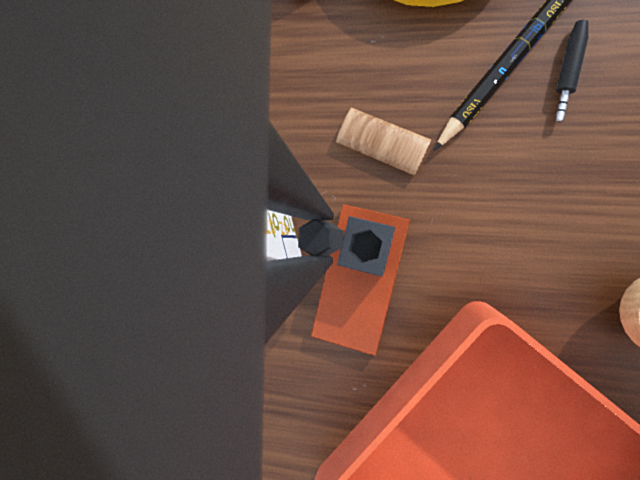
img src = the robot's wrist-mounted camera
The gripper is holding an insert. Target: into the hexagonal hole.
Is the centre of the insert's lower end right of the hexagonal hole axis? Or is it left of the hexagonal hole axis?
Left
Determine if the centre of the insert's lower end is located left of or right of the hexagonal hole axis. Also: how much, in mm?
Left, 14.9 mm
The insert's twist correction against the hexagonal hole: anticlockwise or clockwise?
The twist correction is clockwise.
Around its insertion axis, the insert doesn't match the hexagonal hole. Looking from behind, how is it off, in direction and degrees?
Counter-clockwise by 12.7°
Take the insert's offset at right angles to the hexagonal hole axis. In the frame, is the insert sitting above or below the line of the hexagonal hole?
Above
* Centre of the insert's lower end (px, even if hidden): (329, 238)
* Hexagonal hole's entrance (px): (365, 246)
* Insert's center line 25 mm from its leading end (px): (317, 237)
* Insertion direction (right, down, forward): [0.20, 0.01, 0.98]
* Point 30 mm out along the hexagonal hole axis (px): (357, 246)
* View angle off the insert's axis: 10.4°
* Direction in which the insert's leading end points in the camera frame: [0.20, 0.01, 0.98]
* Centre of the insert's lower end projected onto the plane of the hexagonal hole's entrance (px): (331, 238)
